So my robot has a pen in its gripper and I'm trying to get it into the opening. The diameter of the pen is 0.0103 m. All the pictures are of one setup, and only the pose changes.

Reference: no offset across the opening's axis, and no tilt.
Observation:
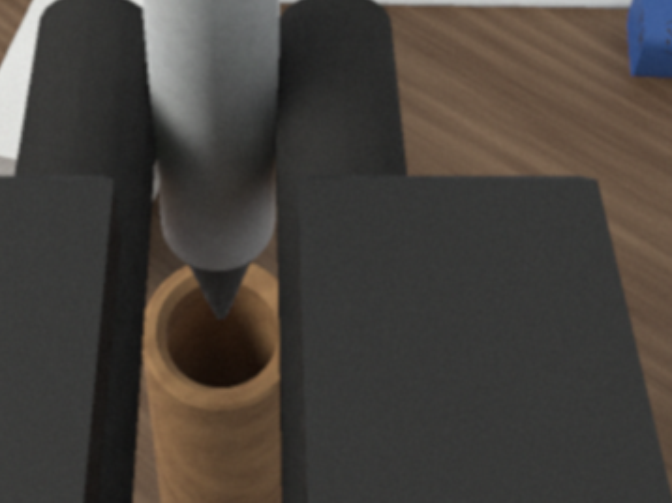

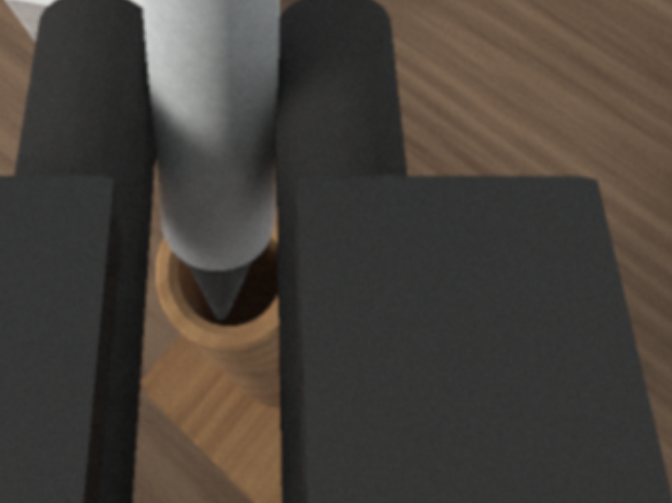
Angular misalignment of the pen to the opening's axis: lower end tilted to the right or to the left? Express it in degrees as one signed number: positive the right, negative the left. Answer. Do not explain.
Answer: -5
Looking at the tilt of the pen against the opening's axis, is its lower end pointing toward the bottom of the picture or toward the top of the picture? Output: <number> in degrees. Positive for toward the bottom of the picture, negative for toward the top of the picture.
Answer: 20
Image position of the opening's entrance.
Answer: (229, 269)

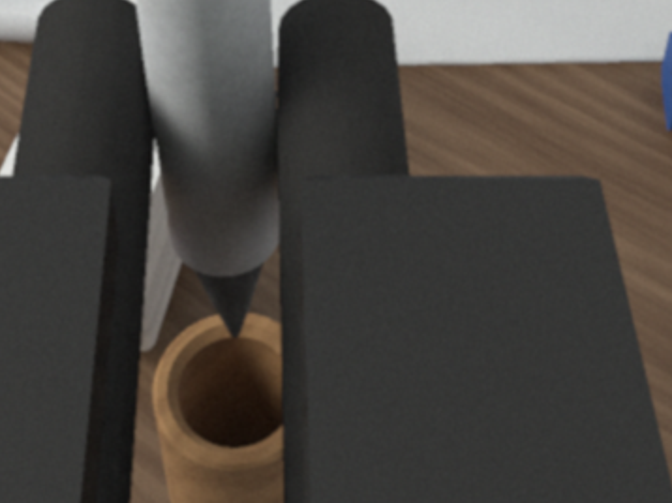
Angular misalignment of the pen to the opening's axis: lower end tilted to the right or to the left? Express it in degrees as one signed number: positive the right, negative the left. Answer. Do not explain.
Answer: 0
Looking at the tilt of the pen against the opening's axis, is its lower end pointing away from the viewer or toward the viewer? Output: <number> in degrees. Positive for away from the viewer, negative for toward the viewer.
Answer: 0
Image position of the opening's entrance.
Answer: (235, 385)

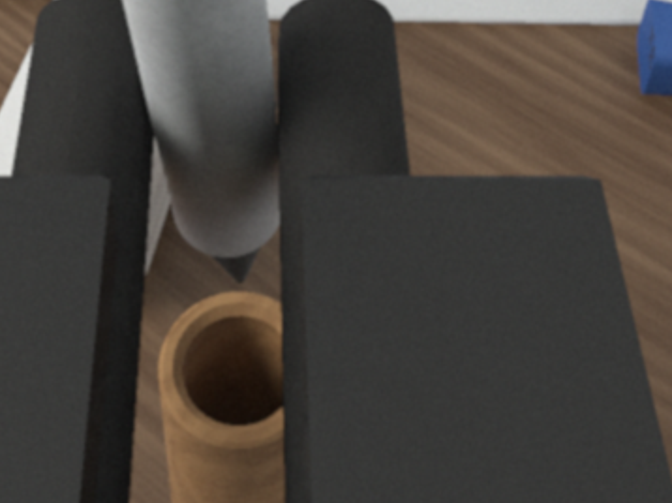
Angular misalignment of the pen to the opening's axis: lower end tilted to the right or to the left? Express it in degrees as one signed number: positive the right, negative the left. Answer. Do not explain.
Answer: 3
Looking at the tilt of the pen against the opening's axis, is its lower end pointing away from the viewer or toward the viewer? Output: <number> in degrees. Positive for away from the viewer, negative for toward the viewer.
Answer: 7
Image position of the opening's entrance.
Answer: (239, 364)

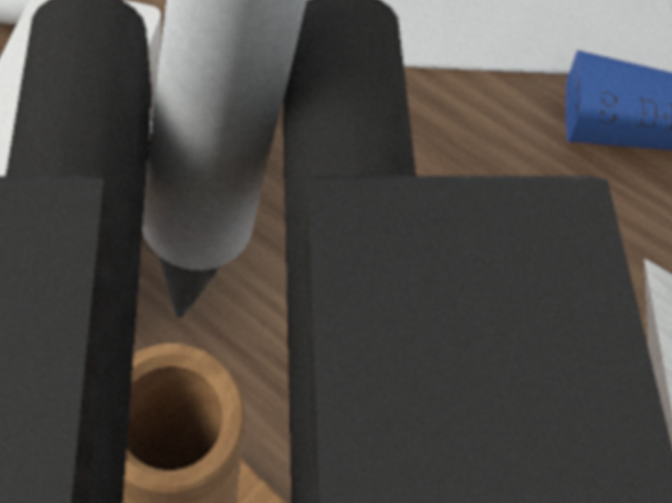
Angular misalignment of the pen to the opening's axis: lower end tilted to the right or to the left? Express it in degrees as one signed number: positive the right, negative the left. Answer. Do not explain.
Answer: -5
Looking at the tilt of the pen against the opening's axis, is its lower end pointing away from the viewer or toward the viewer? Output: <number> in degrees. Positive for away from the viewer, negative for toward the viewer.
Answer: 0
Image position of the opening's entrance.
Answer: (170, 413)

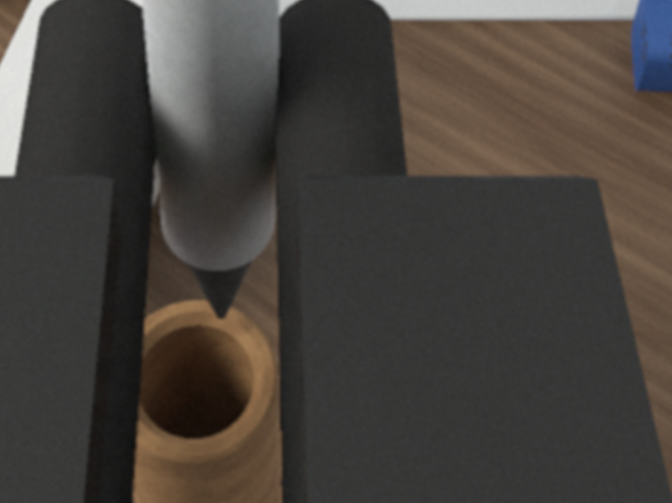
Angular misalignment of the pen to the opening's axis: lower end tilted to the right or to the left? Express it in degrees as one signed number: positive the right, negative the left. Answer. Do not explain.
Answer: -1
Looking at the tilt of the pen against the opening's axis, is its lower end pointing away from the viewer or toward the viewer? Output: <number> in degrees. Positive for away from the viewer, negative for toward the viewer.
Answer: 0
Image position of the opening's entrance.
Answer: (195, 375)
